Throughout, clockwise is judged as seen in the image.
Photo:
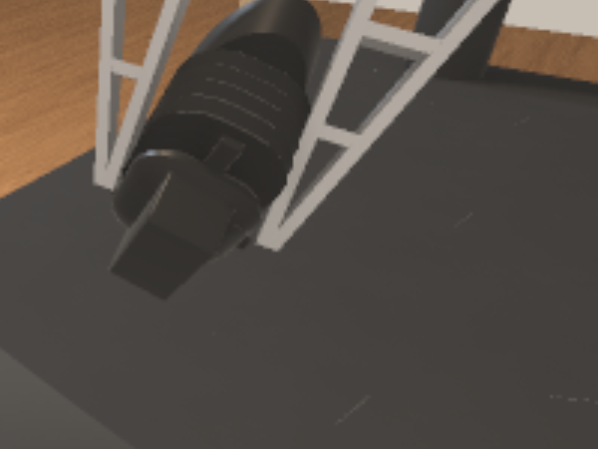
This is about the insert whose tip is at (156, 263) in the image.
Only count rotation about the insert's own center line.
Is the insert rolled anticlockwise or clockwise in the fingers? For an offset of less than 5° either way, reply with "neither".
clockwise
